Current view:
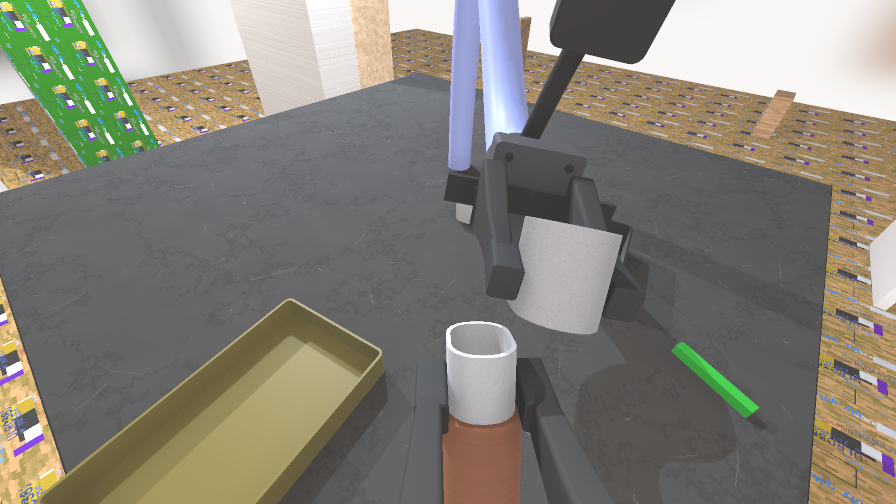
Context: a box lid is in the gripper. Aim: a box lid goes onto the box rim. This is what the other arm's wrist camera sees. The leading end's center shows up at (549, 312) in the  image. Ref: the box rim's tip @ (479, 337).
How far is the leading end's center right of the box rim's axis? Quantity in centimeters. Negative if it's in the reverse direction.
+2.49
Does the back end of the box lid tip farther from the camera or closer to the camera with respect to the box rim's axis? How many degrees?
farther, 3°
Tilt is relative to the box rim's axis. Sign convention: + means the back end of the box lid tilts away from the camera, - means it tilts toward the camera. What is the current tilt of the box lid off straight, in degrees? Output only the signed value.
+3
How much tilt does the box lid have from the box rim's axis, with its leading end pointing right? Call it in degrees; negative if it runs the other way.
-11
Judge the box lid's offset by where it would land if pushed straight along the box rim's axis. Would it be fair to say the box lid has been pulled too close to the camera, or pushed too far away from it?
pushed
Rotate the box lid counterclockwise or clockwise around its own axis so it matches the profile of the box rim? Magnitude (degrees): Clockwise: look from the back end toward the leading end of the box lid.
counterclockwise, 2°
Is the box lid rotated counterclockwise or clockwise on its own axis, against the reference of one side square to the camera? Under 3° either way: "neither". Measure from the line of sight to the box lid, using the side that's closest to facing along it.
counterclockwise
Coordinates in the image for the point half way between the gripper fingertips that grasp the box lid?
(564, 294)
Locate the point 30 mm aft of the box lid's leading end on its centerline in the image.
(567, 235)
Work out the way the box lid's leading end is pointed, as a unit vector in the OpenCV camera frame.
[-0.19, 0.97, 0.16]
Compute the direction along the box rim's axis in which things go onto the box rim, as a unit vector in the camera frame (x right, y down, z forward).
[0.00, 0.99, 0.16]
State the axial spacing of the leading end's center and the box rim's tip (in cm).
0.70 cm
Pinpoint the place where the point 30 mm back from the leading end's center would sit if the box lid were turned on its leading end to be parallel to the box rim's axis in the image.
(552, 233)
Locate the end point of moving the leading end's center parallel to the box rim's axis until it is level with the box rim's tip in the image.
(548, 330)
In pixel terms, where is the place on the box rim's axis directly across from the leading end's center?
(479, 319)
